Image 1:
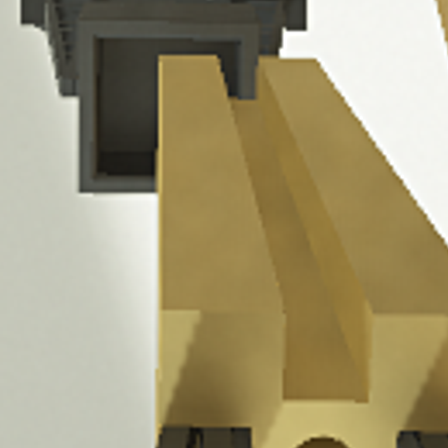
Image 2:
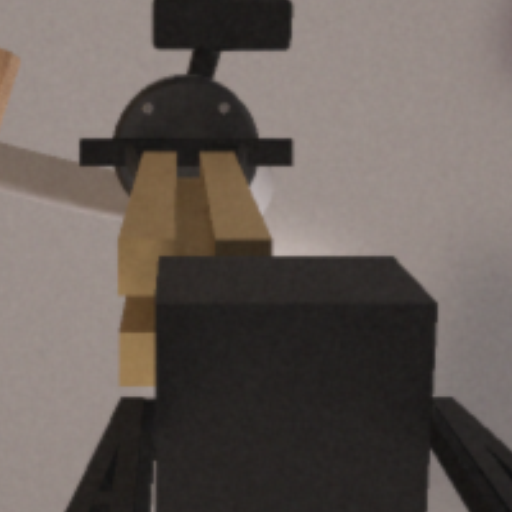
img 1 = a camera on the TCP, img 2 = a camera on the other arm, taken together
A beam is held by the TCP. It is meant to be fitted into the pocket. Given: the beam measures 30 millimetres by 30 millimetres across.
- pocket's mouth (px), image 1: (167, 108)
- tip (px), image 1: (235, 132)
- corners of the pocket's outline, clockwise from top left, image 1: (97, 37), (240, 40), (236, 178), (96, 175)
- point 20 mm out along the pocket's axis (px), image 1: (168, 132)
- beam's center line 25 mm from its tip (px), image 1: (244, 169)
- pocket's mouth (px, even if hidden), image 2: (273, 366)
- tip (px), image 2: (194, 314)
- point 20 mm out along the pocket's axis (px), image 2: (262, 326)
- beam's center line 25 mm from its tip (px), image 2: (192, 278)
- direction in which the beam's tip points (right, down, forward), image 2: [0.00, 0.17, -0.99]
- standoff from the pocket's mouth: 23 mm
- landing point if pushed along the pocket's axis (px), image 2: (197, 359)
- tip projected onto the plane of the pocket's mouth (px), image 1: (228, 104)
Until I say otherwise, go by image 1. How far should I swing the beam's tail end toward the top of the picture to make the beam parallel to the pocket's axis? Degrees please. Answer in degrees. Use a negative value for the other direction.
0
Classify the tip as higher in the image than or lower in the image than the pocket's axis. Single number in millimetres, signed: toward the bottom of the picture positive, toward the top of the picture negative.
-1
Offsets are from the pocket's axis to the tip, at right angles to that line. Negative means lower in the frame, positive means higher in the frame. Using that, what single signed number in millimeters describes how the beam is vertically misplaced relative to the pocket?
+1 mm
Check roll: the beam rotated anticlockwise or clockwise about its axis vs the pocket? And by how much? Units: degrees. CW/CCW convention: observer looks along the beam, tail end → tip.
0°
